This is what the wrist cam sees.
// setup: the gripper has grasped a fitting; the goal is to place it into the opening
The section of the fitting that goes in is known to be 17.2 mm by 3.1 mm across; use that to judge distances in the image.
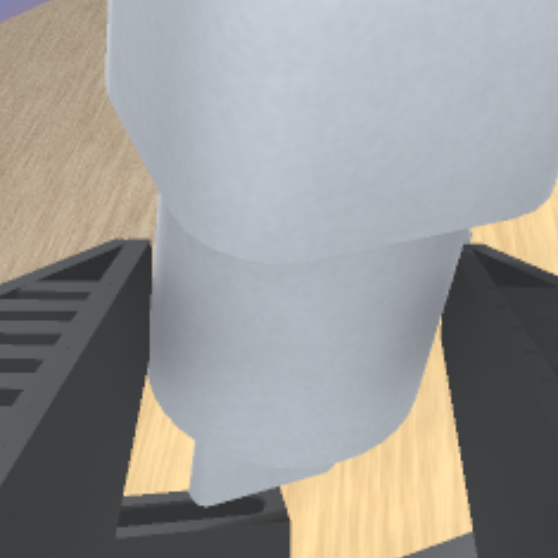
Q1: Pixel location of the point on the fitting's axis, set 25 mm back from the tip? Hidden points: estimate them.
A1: [293, 318]

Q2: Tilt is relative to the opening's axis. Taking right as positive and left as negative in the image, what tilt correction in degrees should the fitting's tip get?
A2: 6°

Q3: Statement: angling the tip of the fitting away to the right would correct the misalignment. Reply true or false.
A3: true

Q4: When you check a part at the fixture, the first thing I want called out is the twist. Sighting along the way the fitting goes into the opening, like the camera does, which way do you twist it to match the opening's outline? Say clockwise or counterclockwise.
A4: clockwise

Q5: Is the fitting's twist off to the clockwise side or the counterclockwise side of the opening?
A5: counterclockwise

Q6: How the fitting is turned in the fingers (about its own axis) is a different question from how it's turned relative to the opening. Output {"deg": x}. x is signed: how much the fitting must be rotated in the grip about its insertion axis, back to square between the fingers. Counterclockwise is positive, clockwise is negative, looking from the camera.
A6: {"deg": -25}

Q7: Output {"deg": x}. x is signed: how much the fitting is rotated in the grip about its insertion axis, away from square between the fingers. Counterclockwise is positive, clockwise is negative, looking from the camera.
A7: {"deg": 25}

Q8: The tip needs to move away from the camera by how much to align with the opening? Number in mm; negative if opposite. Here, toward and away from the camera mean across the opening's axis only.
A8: -0.7

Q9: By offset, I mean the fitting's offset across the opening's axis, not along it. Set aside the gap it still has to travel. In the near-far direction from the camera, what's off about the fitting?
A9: It's too far from the camera.

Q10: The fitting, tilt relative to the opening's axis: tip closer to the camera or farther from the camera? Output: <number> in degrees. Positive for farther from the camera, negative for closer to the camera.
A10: 21

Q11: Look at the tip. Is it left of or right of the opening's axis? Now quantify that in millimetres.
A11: 8.6 mm right

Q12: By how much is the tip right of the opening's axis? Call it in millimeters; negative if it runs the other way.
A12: 8.6

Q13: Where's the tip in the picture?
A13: [263, 478]

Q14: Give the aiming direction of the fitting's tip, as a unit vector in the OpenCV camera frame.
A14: [-0.15, 0.72, 0.68]

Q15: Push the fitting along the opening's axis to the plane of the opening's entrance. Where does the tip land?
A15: [263, 504]

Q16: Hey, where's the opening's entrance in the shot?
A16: [184, 510]
